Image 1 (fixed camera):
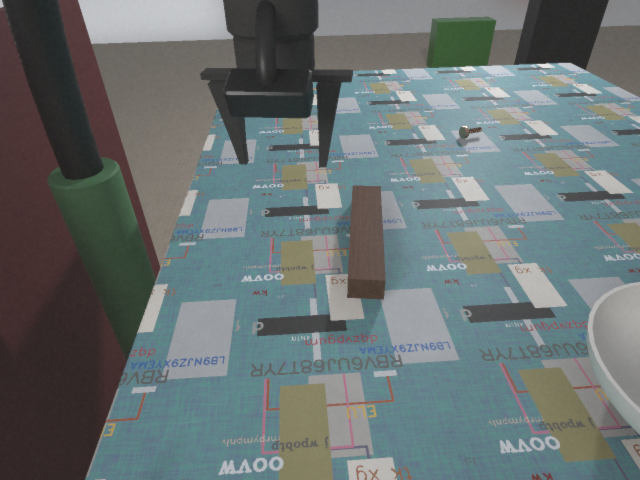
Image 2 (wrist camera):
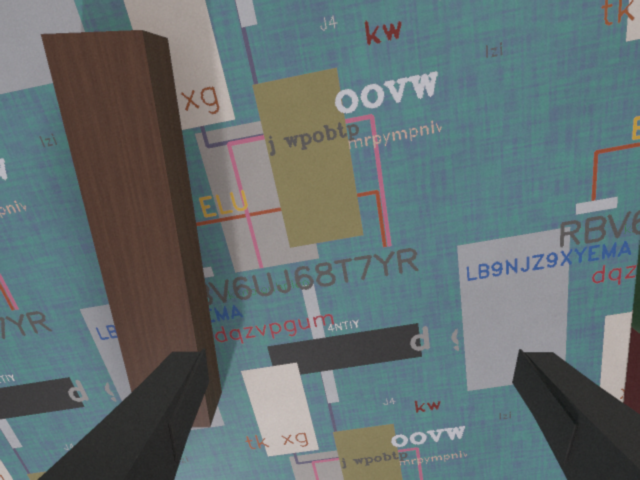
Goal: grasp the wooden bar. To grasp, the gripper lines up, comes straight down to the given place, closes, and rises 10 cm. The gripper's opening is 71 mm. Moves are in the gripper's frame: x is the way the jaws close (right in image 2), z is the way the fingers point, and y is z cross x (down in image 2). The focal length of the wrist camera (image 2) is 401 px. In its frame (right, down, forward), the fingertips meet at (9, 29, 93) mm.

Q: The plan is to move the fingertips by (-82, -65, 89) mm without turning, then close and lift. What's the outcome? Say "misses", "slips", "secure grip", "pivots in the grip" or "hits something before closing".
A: secure grip

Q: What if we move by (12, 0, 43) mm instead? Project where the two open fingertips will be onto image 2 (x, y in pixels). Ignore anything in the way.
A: (277, 281) and (492, 281)

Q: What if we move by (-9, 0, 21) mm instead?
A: (197, 317) and (451, 317)

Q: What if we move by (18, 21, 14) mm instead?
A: (291, 393) and (543, 394)
